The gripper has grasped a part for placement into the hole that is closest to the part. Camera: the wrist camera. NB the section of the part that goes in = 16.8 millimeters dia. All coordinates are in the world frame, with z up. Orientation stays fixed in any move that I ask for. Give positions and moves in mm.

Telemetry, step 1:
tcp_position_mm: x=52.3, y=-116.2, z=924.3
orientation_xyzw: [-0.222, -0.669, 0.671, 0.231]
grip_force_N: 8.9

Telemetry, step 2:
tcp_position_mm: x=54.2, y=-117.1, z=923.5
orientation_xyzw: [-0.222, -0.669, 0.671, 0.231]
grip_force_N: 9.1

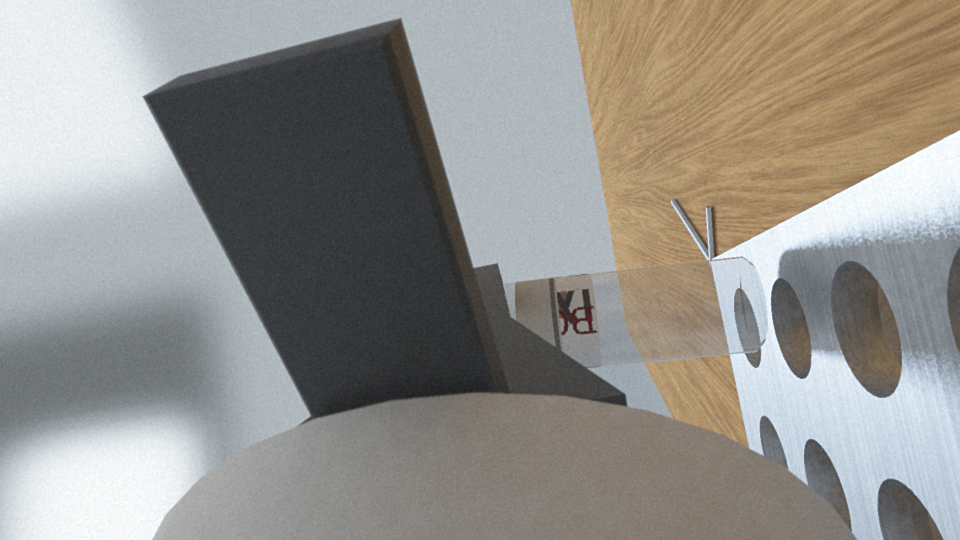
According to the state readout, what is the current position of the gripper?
x=54.2, y=-117.1, z=923.5

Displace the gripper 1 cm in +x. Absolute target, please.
x=64.2, y=-117.1, z=923.5

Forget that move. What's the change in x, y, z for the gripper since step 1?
x=1.9, y=-0.9, z=-0.8
